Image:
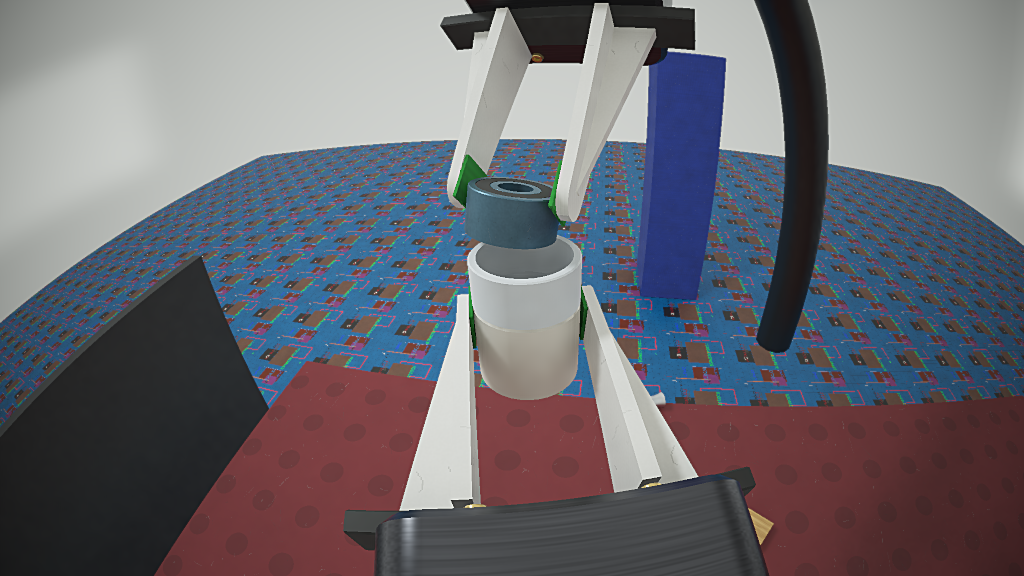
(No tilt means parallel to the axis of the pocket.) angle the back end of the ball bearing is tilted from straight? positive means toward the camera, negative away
-5.3°

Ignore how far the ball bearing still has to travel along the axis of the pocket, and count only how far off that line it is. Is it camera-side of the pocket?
No.

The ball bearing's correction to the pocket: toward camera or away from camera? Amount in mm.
Toward camera, 8.4 mm.

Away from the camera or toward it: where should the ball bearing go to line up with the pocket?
Toward it

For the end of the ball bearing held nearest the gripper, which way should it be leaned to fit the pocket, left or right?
left

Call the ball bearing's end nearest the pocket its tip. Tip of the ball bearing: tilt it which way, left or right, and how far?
9.5° to the right

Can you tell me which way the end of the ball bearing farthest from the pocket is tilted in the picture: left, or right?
Right

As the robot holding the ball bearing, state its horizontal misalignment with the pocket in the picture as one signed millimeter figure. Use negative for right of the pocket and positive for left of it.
+3.9 mm
